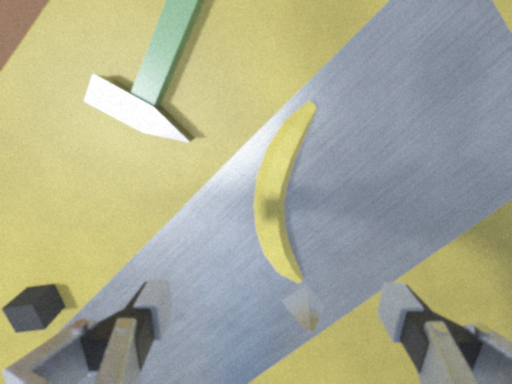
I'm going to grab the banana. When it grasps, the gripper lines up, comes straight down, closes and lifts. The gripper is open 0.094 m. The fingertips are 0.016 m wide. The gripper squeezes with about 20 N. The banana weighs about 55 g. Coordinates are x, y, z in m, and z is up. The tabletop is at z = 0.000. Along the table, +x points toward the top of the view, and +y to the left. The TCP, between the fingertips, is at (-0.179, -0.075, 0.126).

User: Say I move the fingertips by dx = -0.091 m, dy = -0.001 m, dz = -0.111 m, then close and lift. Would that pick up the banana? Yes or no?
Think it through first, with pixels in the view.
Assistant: Open fingertips: (217, 291) and (316, 292)
Their height above the table: 0.014 m
Way in: clear.
Between the pads: nothing. They close 0.005 m short of it.
Answer: No

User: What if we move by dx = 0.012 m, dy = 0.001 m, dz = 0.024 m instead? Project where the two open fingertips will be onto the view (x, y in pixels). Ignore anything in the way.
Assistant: (144, 316) and (411, 319)

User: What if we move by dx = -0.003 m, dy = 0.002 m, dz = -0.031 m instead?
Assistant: (185, 262) and (352, 264)
